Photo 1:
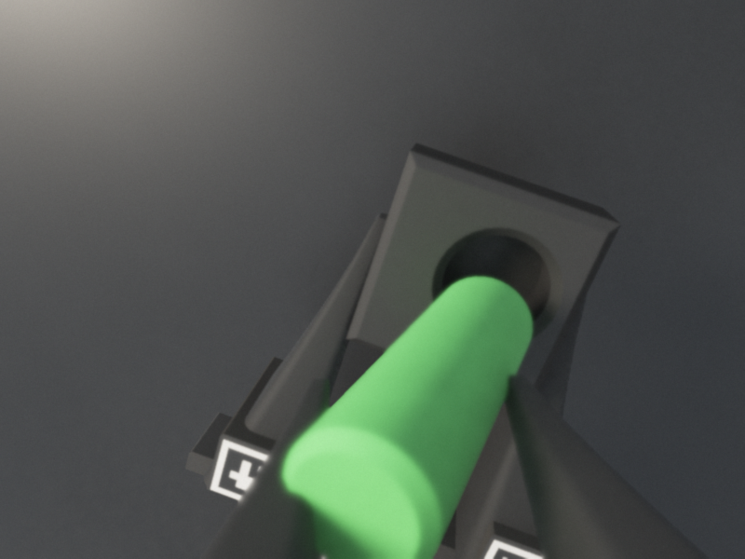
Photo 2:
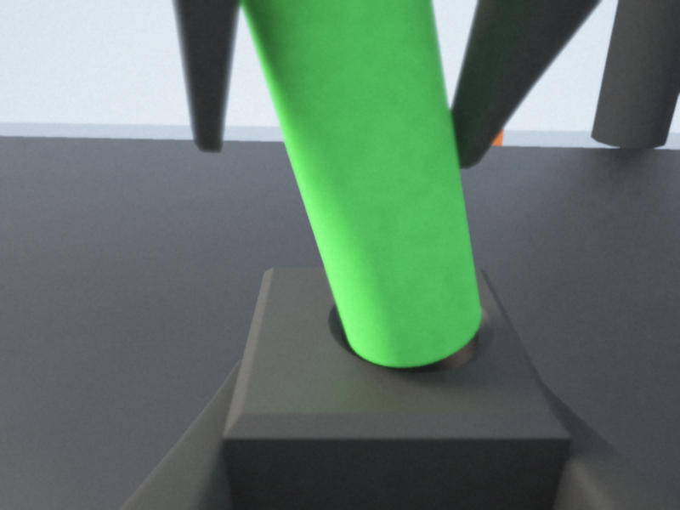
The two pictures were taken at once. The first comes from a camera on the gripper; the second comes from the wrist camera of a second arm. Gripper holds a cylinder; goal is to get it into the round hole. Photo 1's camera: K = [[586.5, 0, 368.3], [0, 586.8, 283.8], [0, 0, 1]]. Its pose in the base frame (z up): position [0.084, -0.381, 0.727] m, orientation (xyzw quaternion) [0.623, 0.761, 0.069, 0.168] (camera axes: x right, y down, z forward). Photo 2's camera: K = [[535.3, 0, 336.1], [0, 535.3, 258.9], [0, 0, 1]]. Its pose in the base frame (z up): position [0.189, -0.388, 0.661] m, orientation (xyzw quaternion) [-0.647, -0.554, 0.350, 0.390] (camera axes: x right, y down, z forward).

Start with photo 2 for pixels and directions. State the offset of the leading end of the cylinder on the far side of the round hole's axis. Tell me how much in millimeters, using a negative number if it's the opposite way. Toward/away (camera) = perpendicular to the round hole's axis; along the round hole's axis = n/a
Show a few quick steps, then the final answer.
Photo 2: tip at (414, 328), round hole at (409, 320)
Photo 1: tip at (484, 320), round hole at (496, 290)
Let g be the gap along the axis, d the offset away from photo 2's camera, and s the offset to the right in photo 2
s ≈ 0.8 mm
In photo 2 it looks -1.1 mm out along the axis: 0.84 g + 0.55 d = -1.1
In photo 1 it looks 5.6 mm out along the axis: 0.34 g - 0.72 d + 0.6 s = 5.6
Solving: g = 2.6 mm, d = -5.9 mm
=> -5.9
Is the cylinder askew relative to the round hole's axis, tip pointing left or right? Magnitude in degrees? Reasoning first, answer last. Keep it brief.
Tip at (414, 328)
30 mm back along its center line: (367, 131)
If it were straight, that would be at (431, 118)
The difference has a component of 61.5 px left
At about 8.54 px/mm, that's 61.5 / 8.54 = 7.2 mm
Its tail end leans asin(7.2 / 30) = 14° that way, so its tip points right
=> Right, 14 degrees
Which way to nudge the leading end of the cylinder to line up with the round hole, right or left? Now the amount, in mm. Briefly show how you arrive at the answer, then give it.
Tip at (414, 328), round hole at (409, 320)
Gap along the axis ≈ 2.5 mm
Pushed straight in, it lands at (413, 342)
Its miss has a component of 5.5 px right
Scale that way ≈ 6.68 px/mm
Offset = 5.5 / 6.68 = 0.8 mm
=> Left, 0.8 mm
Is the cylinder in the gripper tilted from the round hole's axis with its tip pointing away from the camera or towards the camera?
Away
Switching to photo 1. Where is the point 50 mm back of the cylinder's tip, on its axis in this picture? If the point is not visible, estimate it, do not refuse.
(390, 457)
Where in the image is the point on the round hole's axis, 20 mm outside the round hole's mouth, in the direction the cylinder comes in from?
(502, 330)
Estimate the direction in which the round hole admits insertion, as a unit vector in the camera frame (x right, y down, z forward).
[0.15, -0.32, 0.93]
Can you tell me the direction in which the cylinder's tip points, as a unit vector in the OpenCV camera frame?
[0.41, -0.29, 0.87]
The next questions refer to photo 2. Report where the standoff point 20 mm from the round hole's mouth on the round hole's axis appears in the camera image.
(418, 200)
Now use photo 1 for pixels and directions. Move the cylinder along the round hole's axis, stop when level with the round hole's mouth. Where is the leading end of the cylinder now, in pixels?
(484, 315)
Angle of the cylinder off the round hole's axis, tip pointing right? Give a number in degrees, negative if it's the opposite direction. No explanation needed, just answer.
15
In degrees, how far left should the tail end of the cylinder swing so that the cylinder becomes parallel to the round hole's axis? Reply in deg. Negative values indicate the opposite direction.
-15
